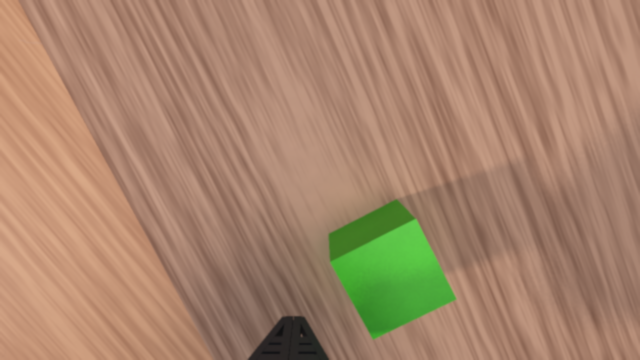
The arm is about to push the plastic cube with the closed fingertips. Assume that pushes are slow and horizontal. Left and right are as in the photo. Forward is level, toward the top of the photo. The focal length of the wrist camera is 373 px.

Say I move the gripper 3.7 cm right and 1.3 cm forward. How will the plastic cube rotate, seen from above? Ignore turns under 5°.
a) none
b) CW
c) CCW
c
